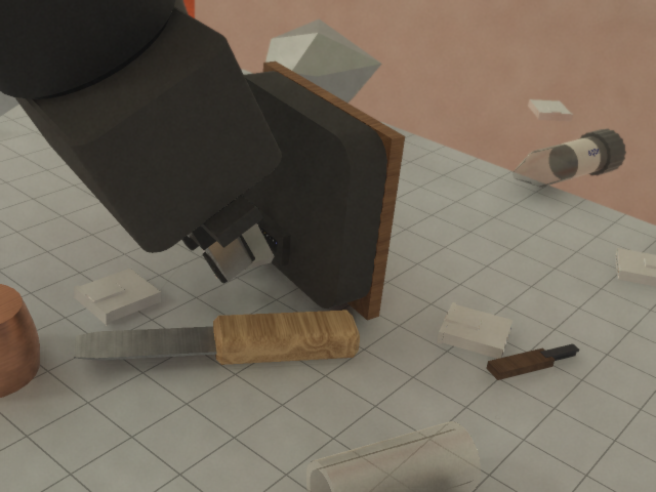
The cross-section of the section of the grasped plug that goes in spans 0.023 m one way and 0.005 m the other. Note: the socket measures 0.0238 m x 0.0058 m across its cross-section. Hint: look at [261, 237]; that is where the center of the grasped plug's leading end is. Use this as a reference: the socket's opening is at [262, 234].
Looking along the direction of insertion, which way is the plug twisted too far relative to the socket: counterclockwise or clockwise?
clockwise

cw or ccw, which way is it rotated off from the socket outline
cw

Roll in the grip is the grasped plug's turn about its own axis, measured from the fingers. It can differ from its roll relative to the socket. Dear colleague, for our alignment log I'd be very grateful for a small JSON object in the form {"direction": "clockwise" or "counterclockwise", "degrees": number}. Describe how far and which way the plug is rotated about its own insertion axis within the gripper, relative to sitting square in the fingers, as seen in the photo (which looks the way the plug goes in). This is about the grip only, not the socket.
{"direction": "clockwise", "degrees": 28}

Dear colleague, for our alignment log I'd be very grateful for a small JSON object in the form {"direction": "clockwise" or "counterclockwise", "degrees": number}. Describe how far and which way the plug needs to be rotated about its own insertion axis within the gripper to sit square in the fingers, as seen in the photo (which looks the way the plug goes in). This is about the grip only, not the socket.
{"direction": "counterclockwise", "degrees": 28}

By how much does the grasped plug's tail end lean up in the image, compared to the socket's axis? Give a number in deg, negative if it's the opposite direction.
0

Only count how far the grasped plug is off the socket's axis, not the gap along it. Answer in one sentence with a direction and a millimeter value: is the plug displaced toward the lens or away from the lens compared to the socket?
It is displaced 4.7 mm toward the lens.

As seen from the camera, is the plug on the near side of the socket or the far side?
near

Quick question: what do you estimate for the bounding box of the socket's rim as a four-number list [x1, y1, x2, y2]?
[249, 217, 277, 252]

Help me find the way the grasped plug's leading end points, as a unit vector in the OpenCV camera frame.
[0.82, -0.22, 0.53]

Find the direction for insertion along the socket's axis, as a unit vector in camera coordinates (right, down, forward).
[0.82, -0.22, 0.53]

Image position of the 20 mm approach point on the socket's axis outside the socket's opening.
[222, 244]

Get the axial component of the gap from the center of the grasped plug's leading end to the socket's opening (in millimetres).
3.4

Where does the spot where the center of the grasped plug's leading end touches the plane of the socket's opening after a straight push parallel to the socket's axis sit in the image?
[268, 236]

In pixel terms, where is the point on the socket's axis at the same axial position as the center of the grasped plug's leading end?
[256, 236]

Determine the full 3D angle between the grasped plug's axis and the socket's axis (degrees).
0
